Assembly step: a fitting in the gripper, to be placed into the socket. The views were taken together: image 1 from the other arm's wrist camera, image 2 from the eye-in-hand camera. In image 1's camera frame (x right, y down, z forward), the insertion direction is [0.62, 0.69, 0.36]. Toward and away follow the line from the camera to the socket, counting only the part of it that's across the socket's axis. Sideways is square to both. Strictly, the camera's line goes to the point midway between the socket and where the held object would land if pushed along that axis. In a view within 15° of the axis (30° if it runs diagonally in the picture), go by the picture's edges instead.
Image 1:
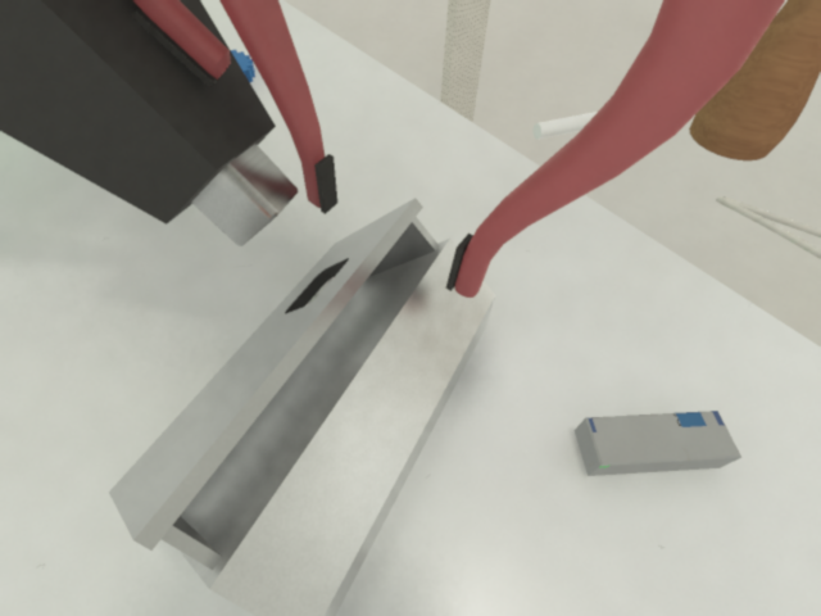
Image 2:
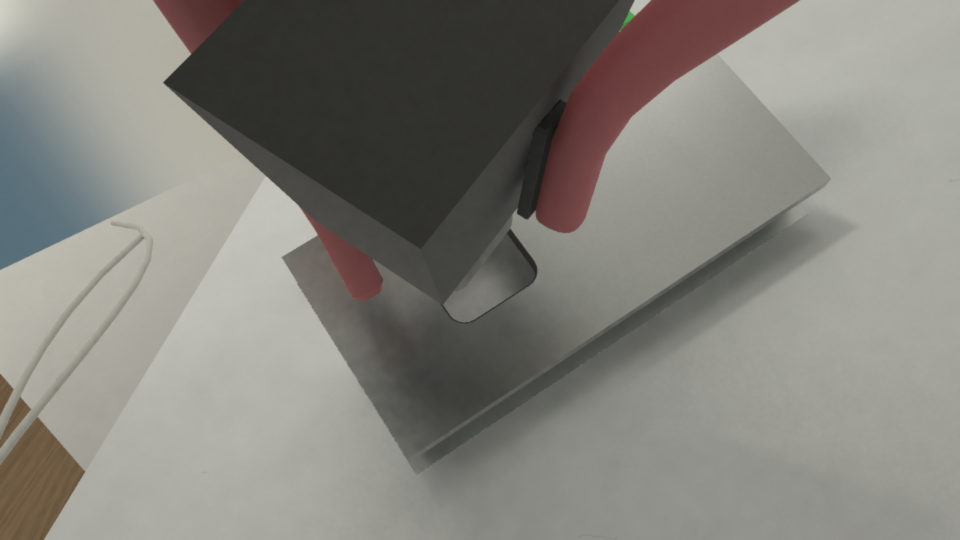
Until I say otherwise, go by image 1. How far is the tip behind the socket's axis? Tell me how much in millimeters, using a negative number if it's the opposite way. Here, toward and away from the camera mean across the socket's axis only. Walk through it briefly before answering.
Image 1: tip at [270, 218], socket at [316, 286]
Image 2: tip at [446, 231], socket at [473, 263]
Let g be the gap along the axis, d the offset away from image 1's camera, and s the offset to the right in image 1
s ≈ 4.7 mm
In image 1 it looks 25.9 mm out along the axis: 0.98 g + 0.18 d = 25.9
In image 2 it looks 7.0 mm out along the axis: 0.36 g - 0.93 d + 0.04 s = 7.0
Solving: g = 25.9 mm, d = 2.7 mm
Final answer: 2.7
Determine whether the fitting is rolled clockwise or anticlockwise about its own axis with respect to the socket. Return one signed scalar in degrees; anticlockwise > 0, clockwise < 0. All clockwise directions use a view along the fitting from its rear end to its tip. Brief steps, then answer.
Across its tip, its midline runs from [253, 233] to [289, 202]
Matched to the socket, that would run from [259, 227] to [283, 209]
So it's rolled about 21° anticlockwise
Final answer: 21
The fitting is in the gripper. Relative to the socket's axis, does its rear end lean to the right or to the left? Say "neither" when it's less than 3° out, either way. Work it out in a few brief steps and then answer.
Tip at [270, 218]
50 mm back along its center line: [135, 85]
If it were straight, that would be at [140, 84]
The difference has a component of 4.5 px to the left
At about 3.56 px/mm, that's 4.5 / 3.56 = 1.3 mm
Its rear end leans asin(1.3 / 50) = 1° that way, so its tip points to the right
Final answer: neither
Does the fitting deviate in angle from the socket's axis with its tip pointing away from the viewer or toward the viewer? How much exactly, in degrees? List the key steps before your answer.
If it were straight, the fitting would be seen about 89° from end-on
It's seen about 87° from end-on
Its rear end leans 89 - 87 = 2° toward the viewer, so its tip points away from the viewer
Final answer: 2° away
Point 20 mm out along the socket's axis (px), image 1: [273, 242]
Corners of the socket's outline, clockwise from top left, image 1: [320, 271], [351, 256], [311, 303], [282, 314]
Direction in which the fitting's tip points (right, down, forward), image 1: [0.63, 0.67, 0.40]
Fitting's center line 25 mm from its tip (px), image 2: [438, 170]
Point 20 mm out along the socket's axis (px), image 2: [469, 228]
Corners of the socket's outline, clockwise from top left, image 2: [406, 251], [487, 200], [542, 275], [459, 328]
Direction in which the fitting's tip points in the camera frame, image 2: [0.02, 0.39, 0.92]
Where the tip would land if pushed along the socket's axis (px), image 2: [454, 275]
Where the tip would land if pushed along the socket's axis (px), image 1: [325, 275]
